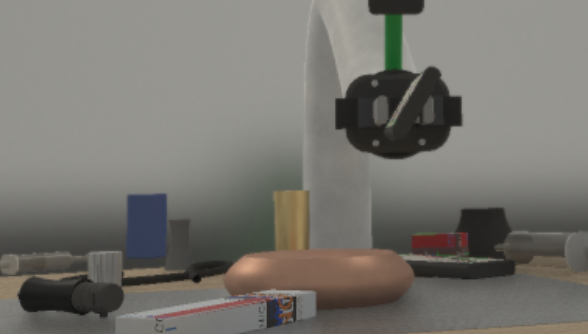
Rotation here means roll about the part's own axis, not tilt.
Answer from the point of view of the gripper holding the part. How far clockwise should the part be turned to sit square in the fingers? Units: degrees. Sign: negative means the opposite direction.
31
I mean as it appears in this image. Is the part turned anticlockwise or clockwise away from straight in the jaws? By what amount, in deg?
31° clockwise
